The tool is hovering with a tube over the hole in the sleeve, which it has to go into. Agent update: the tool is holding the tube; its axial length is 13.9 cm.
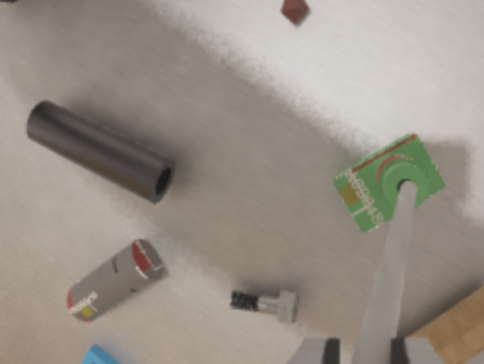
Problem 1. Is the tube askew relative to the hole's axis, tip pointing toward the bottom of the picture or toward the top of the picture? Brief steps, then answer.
Tip at [408, 188]
50 mm back along its center line: [400, 229]
If it were straight, that would be at [424, 212]
The difference has a component of 17.5 px toward the bottom of the picture
At about 3.29 px/mm, that's 17.5 / 3.29 = 5.3 mm
Its back end leans asin(5.3 / 50) = 6° that way, so its tip points toward the top of the picture
So: up

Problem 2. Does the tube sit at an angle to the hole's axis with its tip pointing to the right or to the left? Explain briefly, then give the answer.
Tip at [408, 188]
50 mm back along its center line: [400, 229]
If it were straight, that would be at [424, 212]
The difference has a component of 23.8 px to the left
At about 3.34 px/mm, that's 23.8 / 3.34 = 7.1 mm
Its back end leans asin(7.1 / 50) = 8° that way, so its tip points to the right
So: right

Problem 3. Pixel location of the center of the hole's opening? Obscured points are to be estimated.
[406, 187]

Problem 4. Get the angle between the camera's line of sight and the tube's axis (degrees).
14°

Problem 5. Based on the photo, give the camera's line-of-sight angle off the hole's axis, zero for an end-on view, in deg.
9°

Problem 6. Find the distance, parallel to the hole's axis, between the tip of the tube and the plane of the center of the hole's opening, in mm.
Can't tell exactly from nearly end-on: probably 0 to 17 mm. A side view would settle it.

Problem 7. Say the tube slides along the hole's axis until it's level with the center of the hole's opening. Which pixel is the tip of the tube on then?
[406, 186]

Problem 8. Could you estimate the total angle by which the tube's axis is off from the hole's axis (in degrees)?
10°
